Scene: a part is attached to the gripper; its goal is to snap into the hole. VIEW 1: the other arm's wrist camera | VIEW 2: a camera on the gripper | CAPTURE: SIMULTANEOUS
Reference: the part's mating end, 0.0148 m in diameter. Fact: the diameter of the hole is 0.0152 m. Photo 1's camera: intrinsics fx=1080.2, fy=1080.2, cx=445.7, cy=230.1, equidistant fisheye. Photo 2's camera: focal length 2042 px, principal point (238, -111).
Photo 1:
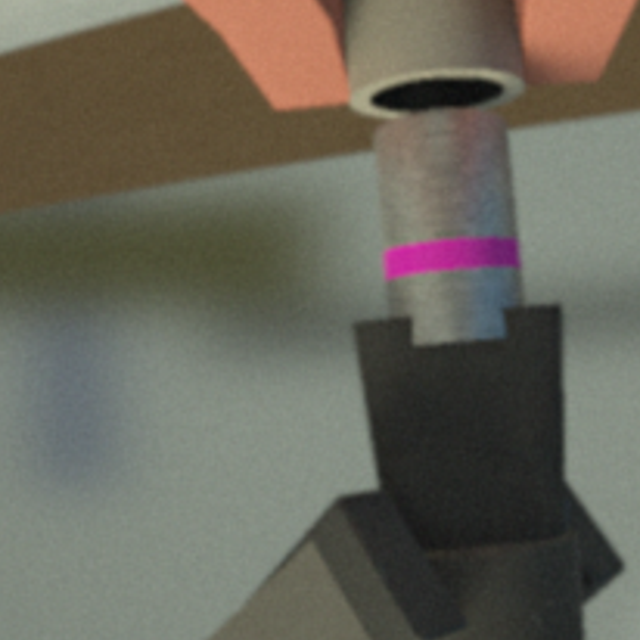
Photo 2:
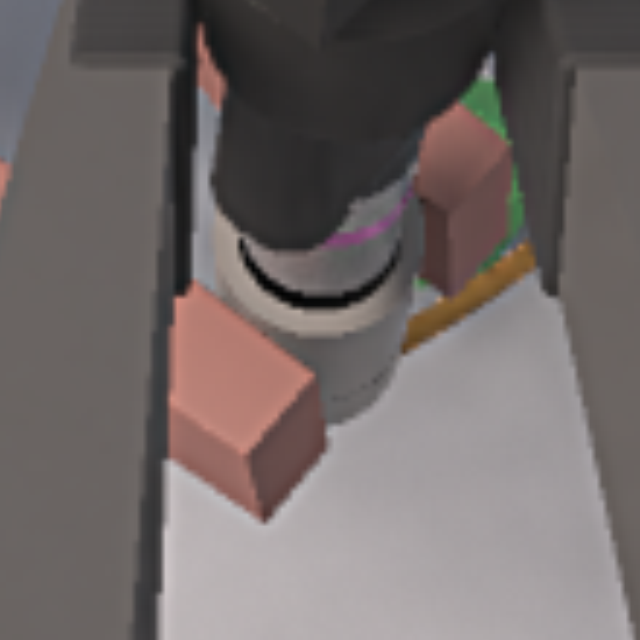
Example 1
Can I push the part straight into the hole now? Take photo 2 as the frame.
Yes. It's lined up and straight, so guide it straight in.
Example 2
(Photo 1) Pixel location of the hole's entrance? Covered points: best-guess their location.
(437, 95)
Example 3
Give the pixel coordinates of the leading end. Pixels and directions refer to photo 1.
(440, 125)
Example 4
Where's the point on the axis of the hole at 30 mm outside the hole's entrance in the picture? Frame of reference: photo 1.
(462, 366)
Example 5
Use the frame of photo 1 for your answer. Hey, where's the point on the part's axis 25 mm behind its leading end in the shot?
(460, 351)
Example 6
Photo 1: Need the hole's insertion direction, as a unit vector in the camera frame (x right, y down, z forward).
[-0.09, -0.99, 0.14]
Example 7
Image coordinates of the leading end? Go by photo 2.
(320, 218)
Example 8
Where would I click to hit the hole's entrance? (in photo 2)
(319, 231)
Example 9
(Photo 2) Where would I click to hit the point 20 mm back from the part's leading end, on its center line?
(331, 135)
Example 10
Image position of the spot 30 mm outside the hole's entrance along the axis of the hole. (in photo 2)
(332, 101)
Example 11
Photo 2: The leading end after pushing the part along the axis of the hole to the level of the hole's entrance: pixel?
(319, 231)
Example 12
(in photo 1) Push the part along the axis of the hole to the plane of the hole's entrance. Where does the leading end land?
(437, 95)
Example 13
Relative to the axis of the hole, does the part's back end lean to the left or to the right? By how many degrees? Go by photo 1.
0.1° left
